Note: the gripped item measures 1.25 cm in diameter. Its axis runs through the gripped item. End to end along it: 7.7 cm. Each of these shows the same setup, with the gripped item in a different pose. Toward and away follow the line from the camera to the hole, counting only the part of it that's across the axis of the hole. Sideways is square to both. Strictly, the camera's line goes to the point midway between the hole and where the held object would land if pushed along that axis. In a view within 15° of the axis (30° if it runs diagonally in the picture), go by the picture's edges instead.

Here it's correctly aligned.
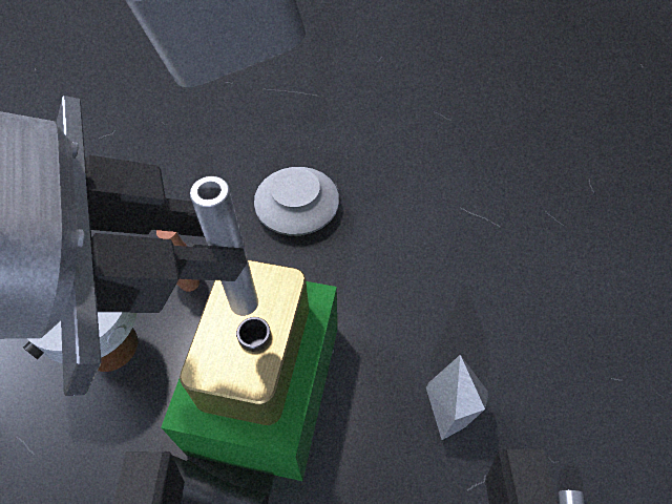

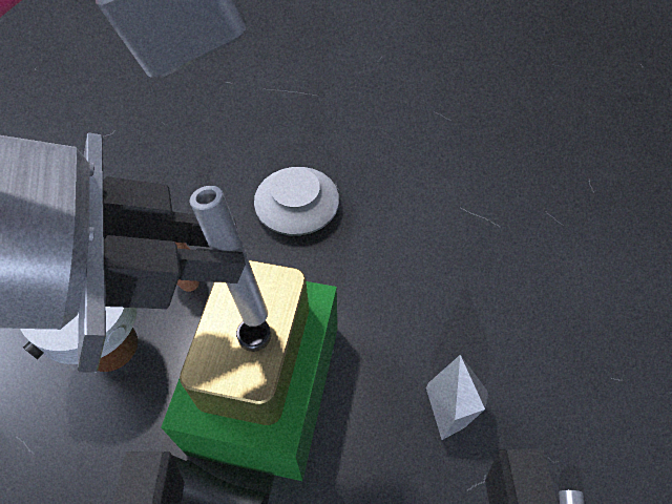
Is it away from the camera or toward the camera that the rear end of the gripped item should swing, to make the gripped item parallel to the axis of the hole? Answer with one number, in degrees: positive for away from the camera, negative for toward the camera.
-9
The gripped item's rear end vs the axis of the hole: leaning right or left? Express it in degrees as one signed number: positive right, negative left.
-4
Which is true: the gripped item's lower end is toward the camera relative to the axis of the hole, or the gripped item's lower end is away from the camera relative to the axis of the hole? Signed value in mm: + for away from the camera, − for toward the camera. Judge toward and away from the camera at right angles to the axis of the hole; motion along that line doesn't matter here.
4
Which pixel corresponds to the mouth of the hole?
(253, 331)
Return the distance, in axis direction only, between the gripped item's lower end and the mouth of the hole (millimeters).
8 mm

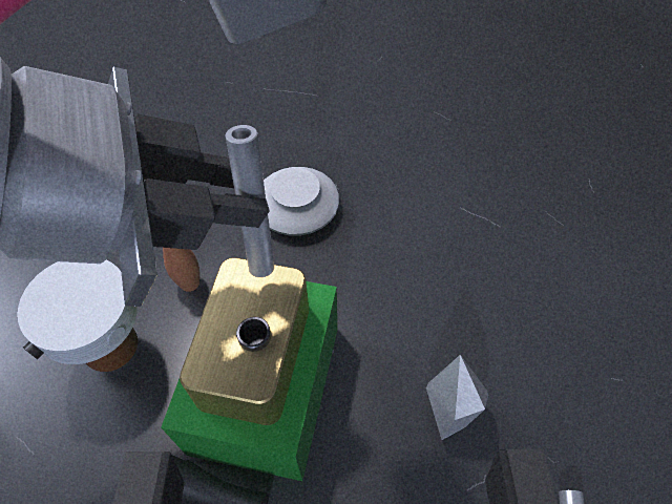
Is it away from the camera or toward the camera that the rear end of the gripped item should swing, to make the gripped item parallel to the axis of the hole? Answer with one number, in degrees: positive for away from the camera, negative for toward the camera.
-11
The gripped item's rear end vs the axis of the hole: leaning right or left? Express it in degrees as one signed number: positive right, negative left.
4
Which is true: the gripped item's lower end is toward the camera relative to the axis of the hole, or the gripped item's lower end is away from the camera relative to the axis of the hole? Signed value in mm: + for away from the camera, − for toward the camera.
26
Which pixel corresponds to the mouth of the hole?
(253, 331)
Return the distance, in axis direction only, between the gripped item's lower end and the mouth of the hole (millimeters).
11 mm

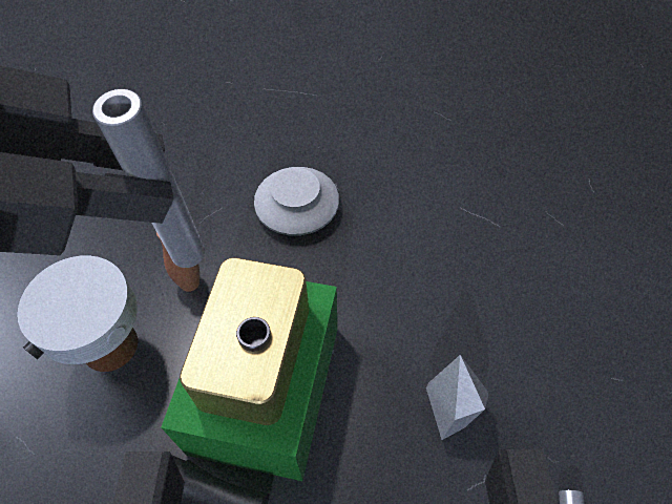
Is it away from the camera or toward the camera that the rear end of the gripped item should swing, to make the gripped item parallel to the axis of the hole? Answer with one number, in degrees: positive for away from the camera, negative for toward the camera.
3
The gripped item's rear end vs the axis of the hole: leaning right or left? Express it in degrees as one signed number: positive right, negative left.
-2
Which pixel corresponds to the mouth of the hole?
(253, 331)
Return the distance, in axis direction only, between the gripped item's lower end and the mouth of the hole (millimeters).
70 mm

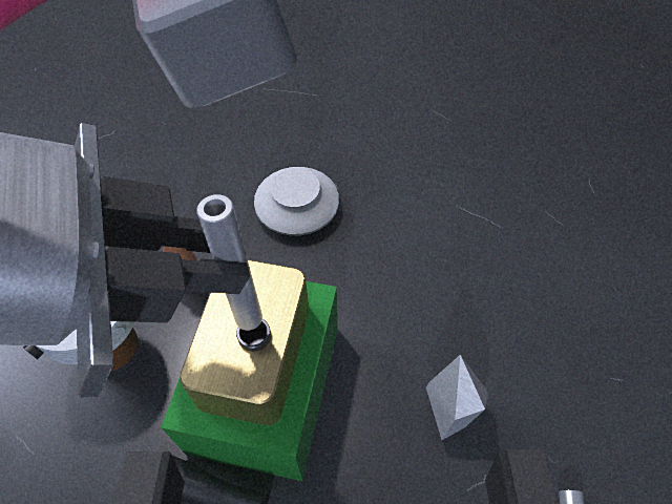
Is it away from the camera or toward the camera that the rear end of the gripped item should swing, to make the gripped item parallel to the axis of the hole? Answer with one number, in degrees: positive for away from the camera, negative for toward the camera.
-3
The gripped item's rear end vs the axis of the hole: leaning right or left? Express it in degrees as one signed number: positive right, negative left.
0
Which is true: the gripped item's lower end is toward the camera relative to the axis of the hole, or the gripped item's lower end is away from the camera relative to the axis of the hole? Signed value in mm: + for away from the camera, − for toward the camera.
0
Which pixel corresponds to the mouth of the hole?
(253, 331)
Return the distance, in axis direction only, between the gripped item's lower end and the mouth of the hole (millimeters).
15 mm

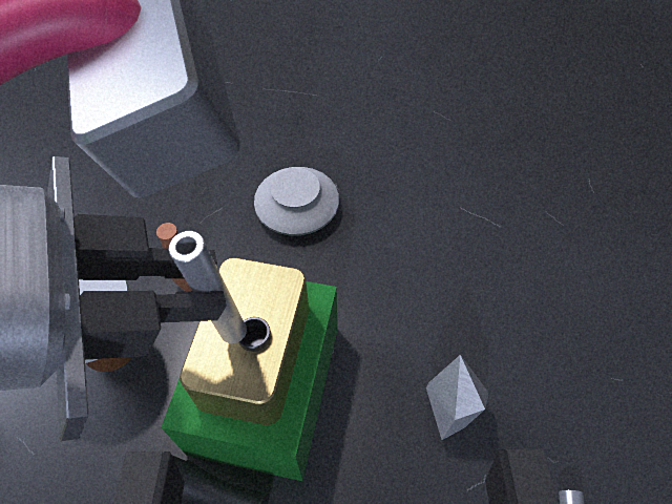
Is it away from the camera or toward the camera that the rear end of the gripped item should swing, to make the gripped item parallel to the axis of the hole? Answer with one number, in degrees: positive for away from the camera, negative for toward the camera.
1
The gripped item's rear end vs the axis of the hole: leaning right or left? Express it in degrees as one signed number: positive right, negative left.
-4
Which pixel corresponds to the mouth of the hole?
(253, 331)
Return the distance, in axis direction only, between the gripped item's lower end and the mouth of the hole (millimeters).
6 mm

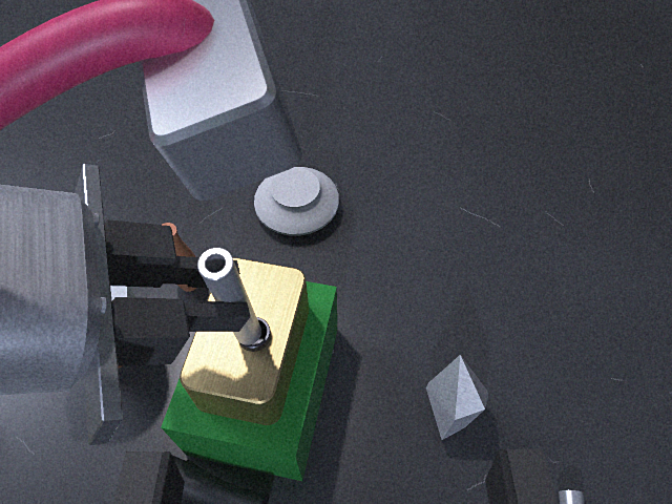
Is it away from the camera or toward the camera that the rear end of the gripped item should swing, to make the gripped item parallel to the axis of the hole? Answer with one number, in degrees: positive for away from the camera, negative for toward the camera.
6
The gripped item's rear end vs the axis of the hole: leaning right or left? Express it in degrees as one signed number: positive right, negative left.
-2
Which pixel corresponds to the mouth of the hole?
(253, 331)
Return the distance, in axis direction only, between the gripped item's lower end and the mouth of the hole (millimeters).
1 mm
